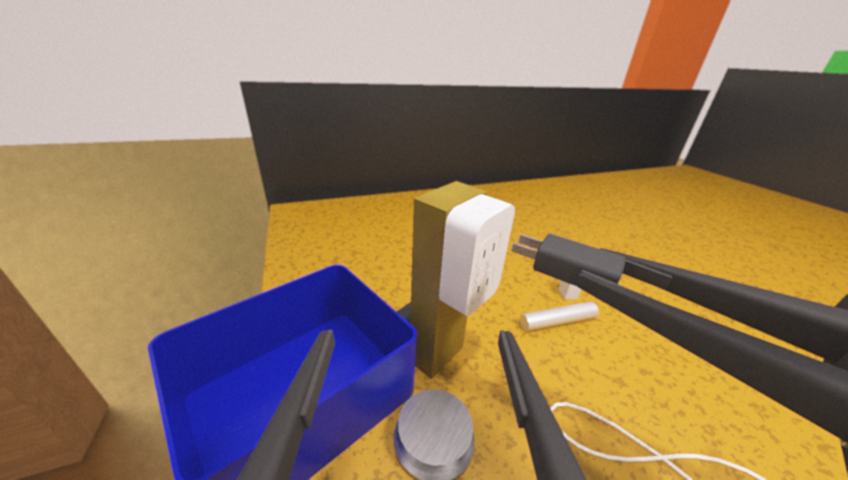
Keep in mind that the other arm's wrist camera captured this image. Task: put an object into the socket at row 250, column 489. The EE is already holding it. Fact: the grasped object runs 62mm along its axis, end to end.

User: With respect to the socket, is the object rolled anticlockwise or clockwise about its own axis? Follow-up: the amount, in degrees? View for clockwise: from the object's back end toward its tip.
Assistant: Anticlockwise, 3°
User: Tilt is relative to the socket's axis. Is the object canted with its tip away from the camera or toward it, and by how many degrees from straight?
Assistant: Tip toward the camera, 6°
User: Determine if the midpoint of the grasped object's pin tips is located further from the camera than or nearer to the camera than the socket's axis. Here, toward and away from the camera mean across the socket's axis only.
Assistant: Nearer
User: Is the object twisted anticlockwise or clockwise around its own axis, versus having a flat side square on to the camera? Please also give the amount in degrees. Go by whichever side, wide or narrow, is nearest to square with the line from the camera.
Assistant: Anticlockwise, 33°
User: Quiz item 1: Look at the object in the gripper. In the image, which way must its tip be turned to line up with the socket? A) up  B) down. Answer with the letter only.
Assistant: A
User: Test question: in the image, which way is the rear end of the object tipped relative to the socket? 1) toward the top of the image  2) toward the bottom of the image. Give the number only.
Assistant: 1
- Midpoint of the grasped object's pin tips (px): [515, 242]
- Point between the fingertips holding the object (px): [587, 265]
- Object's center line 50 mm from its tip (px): [596, 270]
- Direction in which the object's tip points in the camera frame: [-0.82, -0.33, 0.47]
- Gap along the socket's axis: 18.2 mm
